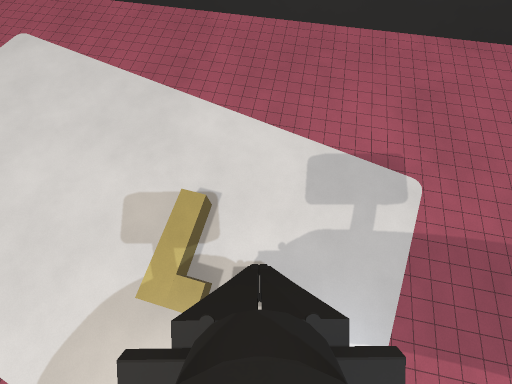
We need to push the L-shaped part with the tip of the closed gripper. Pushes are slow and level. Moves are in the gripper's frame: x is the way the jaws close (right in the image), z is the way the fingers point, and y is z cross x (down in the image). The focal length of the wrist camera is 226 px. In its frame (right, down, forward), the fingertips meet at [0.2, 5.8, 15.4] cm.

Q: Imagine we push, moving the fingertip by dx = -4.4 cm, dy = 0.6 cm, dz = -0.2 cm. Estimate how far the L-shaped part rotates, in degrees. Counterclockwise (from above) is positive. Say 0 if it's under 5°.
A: -25

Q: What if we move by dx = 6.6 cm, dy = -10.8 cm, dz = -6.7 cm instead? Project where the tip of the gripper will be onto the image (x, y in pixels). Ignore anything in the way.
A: [434, 60]

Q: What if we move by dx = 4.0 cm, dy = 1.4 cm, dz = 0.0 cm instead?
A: [318, 296]

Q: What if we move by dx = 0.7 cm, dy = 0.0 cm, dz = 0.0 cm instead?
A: [269, 276]

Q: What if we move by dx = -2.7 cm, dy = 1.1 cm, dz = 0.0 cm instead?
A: [219, 292]
